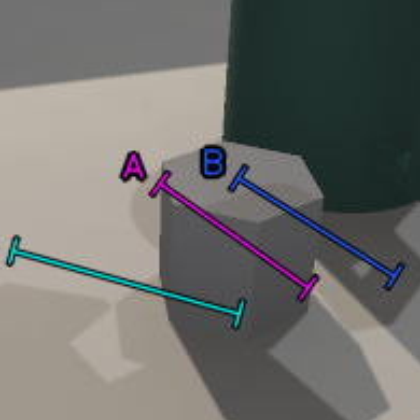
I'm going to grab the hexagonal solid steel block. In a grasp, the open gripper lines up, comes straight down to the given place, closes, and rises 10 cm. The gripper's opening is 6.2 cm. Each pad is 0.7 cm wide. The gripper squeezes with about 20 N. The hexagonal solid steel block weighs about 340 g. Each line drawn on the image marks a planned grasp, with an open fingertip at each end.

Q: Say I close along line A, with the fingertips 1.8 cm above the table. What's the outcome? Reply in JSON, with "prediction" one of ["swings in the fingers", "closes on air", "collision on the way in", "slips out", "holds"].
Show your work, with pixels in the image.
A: Open fingertips: [160, 183] and [308, 288]
Way in: clear.
The fingers overlap it by 1.8 cm from their tips.
Width at the pads: 3.6 cm
Once gripped, the pads press on it head-on.
Weight: about 340 g
Center of mass: [235, 237], 0.0 cm horizontally from the middle of where it's gripped
The pads can hold that.
Answer: {"prediction": "holds"}
